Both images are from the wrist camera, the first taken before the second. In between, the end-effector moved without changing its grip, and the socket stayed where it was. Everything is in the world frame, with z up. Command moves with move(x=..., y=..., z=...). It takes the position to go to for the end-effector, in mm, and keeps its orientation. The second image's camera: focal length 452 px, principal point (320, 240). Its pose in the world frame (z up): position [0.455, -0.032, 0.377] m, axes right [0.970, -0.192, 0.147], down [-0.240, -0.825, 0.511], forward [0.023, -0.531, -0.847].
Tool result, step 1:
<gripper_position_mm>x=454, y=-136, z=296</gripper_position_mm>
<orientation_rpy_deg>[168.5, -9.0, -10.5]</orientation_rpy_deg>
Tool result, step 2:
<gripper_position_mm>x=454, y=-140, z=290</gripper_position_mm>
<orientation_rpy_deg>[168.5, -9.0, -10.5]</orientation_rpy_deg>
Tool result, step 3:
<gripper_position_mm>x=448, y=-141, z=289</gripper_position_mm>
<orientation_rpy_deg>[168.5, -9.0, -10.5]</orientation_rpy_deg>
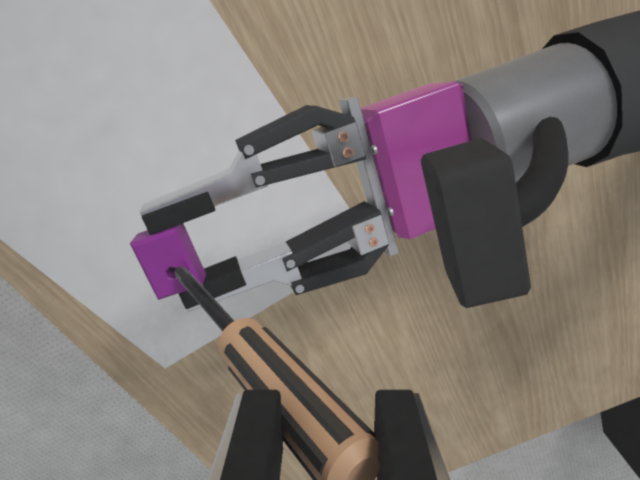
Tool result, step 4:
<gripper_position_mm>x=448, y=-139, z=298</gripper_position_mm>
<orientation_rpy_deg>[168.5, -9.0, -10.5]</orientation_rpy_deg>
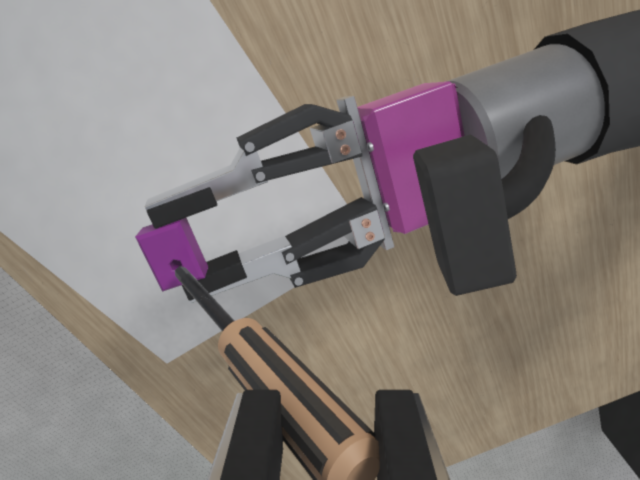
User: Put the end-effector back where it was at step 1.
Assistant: move(x=454, y=-136, z=296)
